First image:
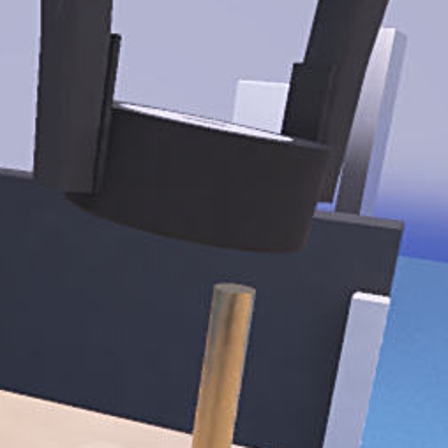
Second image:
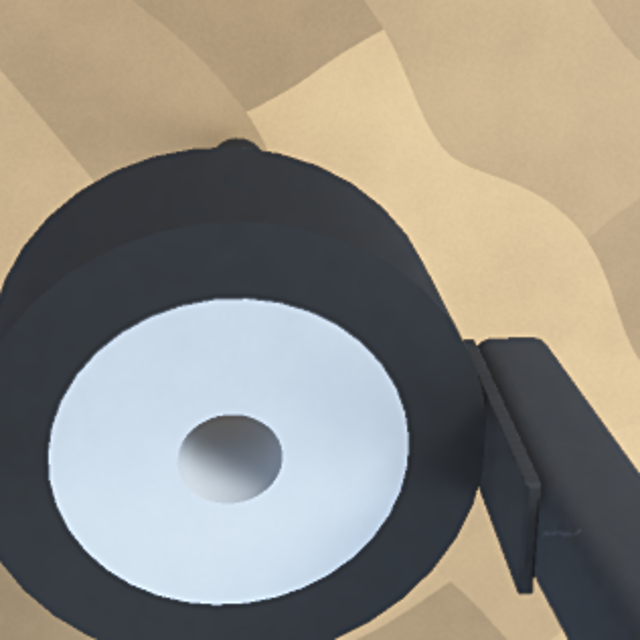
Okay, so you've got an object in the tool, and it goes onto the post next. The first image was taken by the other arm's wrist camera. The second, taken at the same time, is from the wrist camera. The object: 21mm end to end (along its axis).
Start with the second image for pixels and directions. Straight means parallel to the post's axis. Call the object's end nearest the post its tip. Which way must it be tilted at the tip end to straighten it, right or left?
right
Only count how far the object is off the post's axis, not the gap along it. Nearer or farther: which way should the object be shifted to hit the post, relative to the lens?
Farther
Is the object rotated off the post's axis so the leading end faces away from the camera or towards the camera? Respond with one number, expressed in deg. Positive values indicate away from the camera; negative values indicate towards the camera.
-3
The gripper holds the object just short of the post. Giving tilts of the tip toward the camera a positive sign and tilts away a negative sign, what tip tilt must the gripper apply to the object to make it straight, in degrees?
-3°
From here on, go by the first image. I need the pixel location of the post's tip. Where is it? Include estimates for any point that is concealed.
[234, 288]
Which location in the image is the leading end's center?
[181, 220]
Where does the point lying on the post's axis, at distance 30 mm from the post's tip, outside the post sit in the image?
[258, 132]
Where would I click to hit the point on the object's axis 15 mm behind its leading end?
[198, 149]
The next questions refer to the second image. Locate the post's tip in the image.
[216, 466]
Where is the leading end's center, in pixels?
[217, 354]
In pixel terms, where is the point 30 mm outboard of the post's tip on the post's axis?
[205, 623]
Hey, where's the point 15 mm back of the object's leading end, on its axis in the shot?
[226, 427]
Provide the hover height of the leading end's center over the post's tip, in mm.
9.5
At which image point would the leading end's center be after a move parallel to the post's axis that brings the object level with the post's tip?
[220, 319]
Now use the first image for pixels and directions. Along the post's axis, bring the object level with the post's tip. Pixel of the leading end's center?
[175, 264]
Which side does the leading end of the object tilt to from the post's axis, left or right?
left
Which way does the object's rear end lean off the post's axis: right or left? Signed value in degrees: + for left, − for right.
-6
